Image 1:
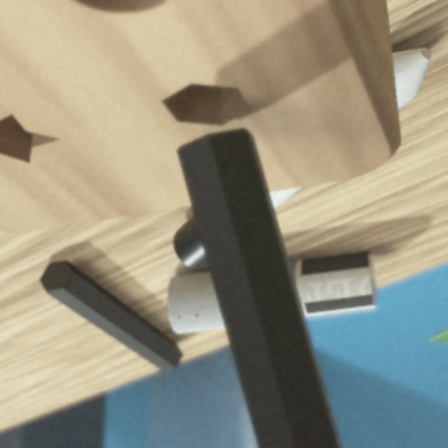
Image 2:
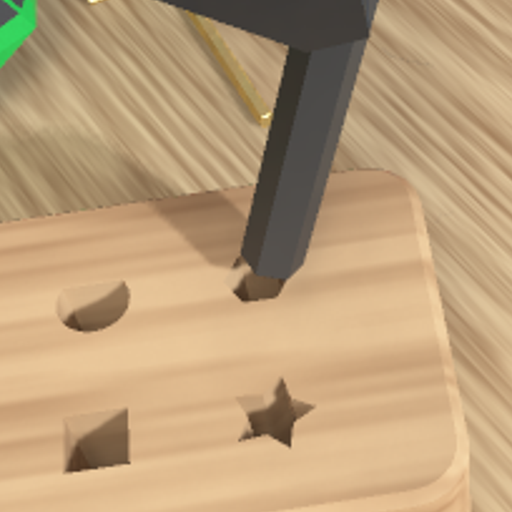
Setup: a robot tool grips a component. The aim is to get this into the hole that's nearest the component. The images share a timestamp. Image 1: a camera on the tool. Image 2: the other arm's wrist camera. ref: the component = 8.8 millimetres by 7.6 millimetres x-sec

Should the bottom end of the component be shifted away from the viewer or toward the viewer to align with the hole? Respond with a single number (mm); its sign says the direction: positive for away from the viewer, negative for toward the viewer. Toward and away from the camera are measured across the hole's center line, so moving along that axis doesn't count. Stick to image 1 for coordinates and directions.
-2.2
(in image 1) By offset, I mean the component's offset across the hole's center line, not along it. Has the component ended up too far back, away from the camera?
Yes
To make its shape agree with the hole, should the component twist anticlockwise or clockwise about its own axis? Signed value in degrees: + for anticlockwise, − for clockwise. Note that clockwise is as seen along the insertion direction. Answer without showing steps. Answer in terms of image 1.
6
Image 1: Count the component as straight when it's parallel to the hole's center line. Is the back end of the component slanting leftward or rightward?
It slants rightward.
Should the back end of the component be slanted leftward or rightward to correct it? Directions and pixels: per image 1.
It should be slanted leftward.
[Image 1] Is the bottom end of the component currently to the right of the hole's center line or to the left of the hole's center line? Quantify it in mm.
0.8 mm right
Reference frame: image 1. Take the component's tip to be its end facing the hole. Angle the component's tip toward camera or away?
away
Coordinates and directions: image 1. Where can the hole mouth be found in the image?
(207, 105)
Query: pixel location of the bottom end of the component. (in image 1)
(215, 139)
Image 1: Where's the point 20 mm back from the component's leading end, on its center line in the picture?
(265, 321)
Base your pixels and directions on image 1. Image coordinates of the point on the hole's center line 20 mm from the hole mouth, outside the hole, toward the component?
(208, 283)
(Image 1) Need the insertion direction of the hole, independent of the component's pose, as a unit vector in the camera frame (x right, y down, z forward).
[-0.13, -0.87, 0.47]
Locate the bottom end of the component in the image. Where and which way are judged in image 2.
(271, 260)
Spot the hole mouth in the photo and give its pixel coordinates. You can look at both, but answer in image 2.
(257, 276)
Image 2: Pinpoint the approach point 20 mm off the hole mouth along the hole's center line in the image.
(233, 180)
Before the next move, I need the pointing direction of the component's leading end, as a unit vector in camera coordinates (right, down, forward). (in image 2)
[-0.25, 0.66, 0.71]
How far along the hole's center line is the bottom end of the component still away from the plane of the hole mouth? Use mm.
3.0 mm
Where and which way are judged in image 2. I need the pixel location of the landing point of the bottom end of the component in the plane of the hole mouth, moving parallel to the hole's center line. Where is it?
(274, 273)
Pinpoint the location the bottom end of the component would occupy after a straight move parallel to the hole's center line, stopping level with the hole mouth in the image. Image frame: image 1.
(214, 115)
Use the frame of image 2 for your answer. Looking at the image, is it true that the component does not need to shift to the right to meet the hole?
Yes
